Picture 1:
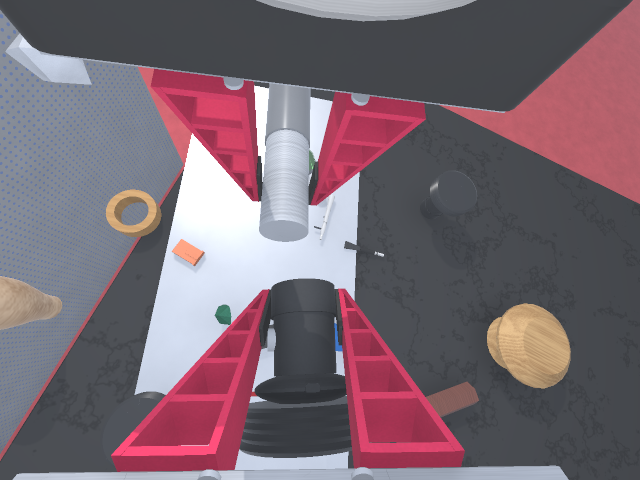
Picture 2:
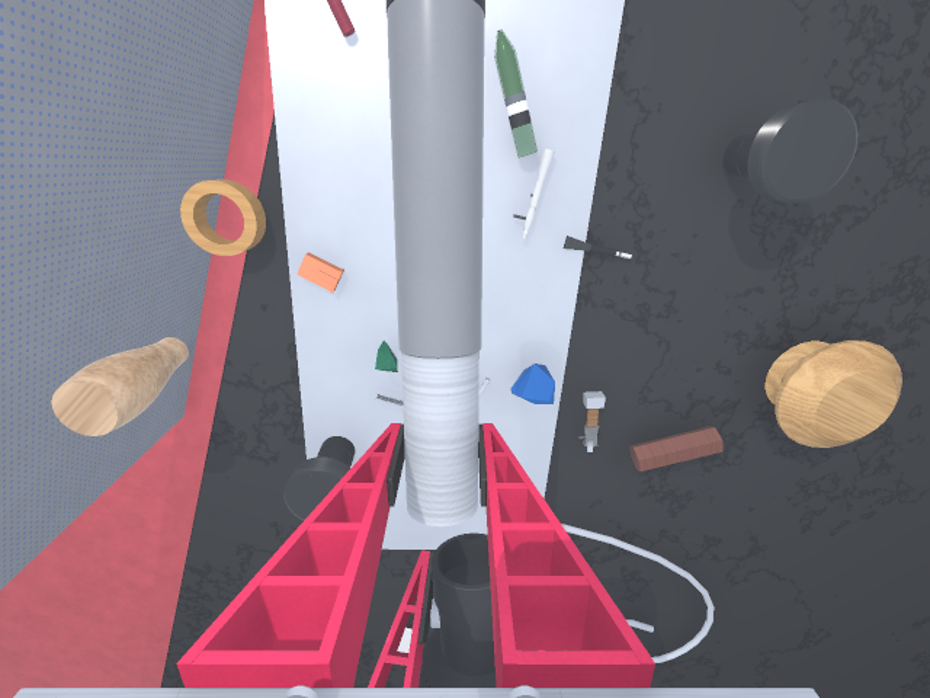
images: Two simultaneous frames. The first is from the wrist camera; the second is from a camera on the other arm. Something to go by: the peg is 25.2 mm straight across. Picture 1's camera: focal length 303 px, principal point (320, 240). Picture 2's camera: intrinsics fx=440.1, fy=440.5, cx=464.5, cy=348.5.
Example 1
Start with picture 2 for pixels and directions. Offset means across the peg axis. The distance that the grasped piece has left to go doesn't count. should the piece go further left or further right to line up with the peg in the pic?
further left
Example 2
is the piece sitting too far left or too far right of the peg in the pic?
too far right
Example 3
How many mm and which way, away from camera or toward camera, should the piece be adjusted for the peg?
6.1 mm toward the camera.
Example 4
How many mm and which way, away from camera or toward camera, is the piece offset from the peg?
6.1 mm away from the camera.
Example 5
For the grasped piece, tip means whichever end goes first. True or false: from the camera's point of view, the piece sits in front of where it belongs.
False
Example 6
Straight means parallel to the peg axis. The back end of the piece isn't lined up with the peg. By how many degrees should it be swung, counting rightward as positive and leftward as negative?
-2.2°
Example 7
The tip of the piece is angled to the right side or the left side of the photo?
It is angled to the left side.
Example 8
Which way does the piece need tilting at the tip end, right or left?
Right
